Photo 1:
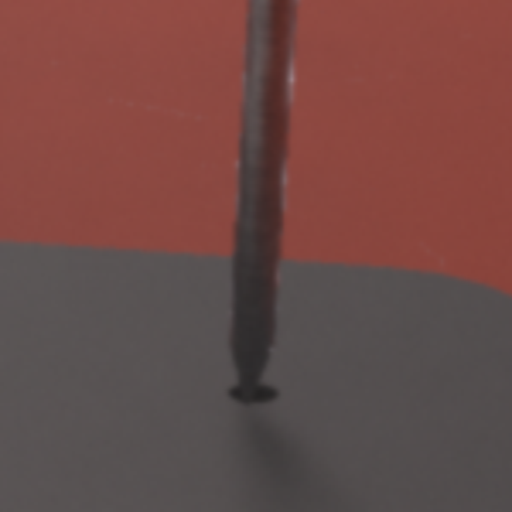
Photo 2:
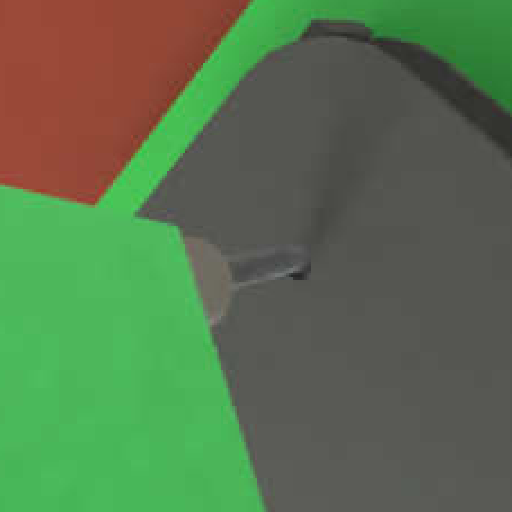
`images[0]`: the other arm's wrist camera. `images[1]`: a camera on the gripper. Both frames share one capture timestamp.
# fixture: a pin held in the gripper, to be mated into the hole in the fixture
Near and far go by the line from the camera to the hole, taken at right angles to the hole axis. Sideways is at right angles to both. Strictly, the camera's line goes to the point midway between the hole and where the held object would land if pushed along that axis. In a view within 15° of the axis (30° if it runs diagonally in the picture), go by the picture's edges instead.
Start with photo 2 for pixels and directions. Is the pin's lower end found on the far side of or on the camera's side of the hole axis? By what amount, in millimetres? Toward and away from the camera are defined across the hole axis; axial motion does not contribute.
3 mm to the camera's side

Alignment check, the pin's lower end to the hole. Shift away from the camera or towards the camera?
away

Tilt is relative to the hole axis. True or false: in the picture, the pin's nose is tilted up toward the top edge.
False

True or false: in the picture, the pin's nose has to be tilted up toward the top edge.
True

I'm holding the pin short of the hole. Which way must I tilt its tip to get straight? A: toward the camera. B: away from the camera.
A

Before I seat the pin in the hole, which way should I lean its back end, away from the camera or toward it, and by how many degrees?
Away from the camera, by 4 degrees.

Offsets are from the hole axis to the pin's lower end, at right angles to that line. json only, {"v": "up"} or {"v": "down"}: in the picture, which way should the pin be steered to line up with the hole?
{"v": "down"}
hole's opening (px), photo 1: (253, 393)
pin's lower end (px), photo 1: (247, 403)
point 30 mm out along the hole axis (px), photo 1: (262, 44)
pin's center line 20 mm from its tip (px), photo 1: (261, 181)
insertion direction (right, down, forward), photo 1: [-0.05, 0.91, 0.40]
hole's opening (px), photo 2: (297, 265)
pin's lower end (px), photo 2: (308, 253)
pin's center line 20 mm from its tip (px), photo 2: (256, 266)
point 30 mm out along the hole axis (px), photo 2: (206, 310)
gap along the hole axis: 0 mm
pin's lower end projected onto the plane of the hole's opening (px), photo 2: (309, 253)
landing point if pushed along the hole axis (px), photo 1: (247, 405)

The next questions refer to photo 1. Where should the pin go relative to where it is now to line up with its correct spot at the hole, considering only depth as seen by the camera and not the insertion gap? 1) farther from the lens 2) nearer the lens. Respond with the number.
1

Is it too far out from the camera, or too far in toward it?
Too far in toward the camera, 3 mm.
